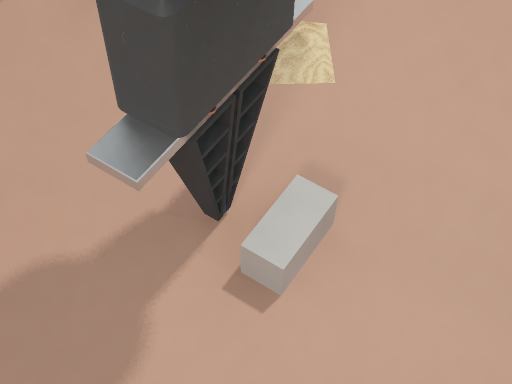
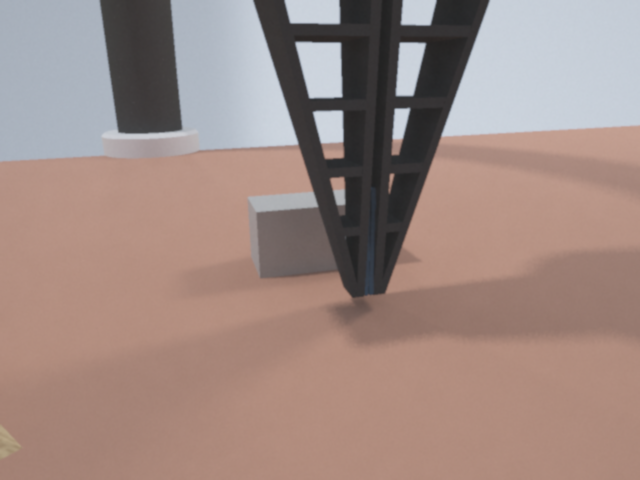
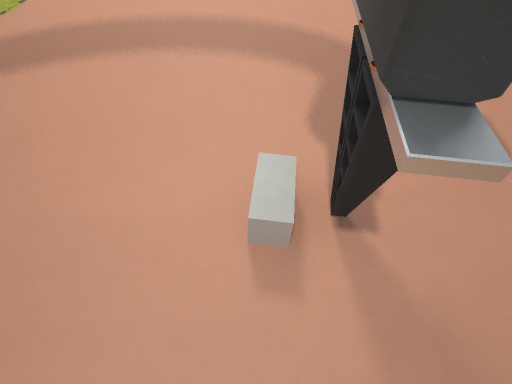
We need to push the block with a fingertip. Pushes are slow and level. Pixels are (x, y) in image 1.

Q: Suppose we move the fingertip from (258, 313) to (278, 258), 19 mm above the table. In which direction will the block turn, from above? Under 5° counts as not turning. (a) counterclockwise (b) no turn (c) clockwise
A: b
